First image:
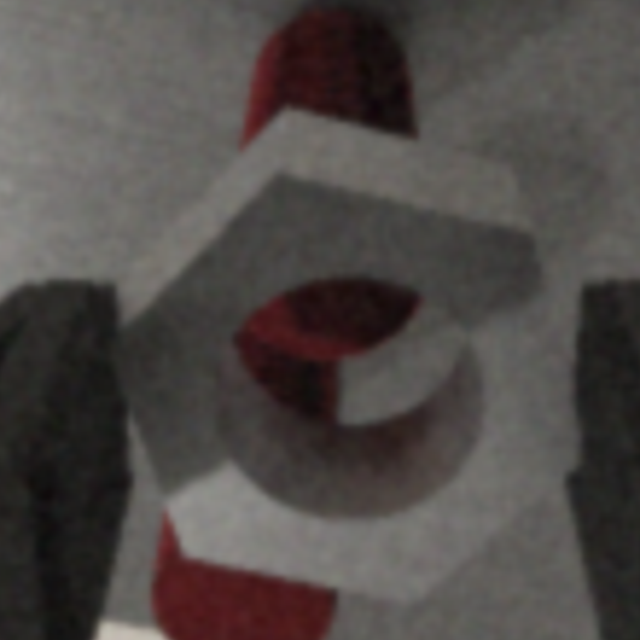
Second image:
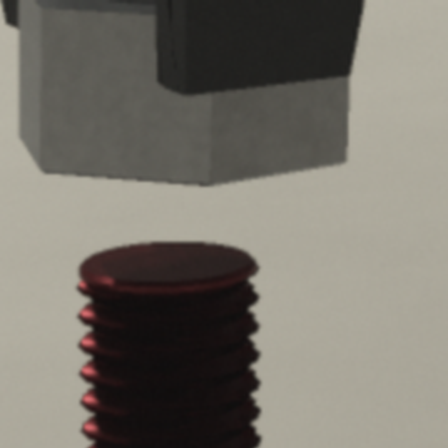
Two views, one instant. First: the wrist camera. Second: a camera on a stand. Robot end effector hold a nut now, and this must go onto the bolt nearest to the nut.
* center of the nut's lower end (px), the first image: (349, 316)
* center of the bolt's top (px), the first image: (327, 268)
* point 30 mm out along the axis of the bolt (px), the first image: (320, 479)
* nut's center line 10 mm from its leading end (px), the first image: (349, 378)
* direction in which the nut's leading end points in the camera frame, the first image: [0.00, -0.47, 0.88]
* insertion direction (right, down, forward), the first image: [0.00, -0.50, 0.86]
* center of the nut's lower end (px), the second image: (179, 151)
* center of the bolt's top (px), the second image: (167, 260)
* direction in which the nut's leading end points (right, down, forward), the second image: [0.02, 0.94, 0.34]
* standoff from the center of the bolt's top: 10 mm
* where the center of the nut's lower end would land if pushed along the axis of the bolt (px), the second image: (181, 263)
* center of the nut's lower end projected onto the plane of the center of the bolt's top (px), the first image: (349, 260)
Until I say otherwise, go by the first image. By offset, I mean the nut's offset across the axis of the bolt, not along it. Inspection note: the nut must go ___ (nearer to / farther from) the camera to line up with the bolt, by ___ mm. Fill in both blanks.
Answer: Farther from, 1 mm
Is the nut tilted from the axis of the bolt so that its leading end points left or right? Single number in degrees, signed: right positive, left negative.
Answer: 0
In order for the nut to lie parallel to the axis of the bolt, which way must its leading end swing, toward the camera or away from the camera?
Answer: toward
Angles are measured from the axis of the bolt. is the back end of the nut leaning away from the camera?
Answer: no
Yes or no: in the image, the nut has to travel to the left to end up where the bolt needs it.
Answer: Yes
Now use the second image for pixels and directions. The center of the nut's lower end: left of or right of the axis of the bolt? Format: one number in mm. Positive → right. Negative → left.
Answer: 1
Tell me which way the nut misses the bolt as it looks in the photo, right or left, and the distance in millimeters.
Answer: Right, 1 millimeter
